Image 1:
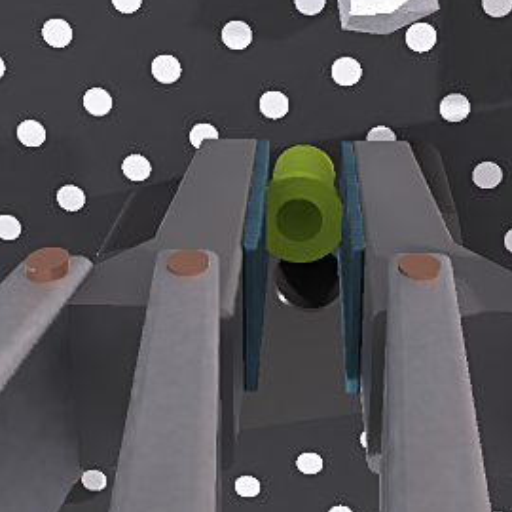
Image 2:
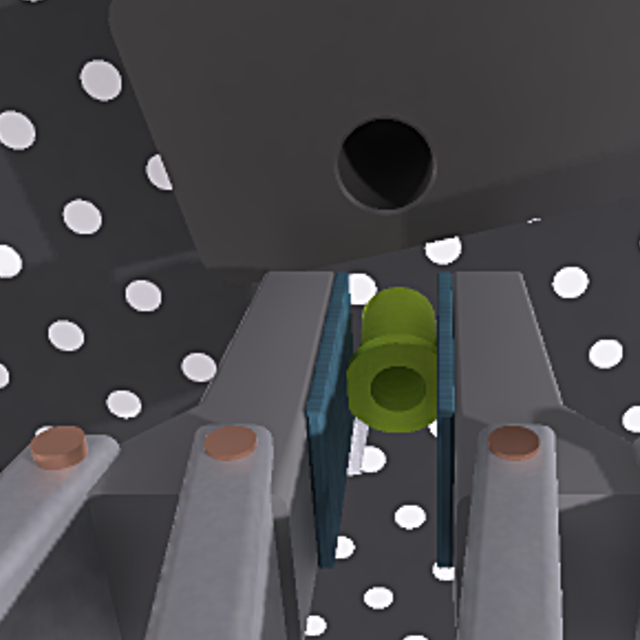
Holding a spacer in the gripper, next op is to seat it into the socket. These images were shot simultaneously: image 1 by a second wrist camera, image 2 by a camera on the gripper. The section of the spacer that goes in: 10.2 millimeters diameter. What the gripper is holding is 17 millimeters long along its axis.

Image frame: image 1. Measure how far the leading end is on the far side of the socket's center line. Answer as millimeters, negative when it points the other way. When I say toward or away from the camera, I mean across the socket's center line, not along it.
-21.3
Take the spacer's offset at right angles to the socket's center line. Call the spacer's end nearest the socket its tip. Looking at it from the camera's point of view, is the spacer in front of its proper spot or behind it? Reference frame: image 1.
front
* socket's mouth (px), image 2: [385, 166]
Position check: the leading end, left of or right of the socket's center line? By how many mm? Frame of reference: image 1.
left, 2.6 mm
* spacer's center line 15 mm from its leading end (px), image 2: [398, 380]
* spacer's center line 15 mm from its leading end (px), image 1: [299, 214]
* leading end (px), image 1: [304, 173]
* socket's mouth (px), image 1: [309, 279]
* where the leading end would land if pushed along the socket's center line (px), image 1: [304, 168]
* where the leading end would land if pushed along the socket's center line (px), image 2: [398, 311]
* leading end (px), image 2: [398, 319]
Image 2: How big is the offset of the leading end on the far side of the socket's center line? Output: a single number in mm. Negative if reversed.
21.4
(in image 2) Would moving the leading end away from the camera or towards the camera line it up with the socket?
towards
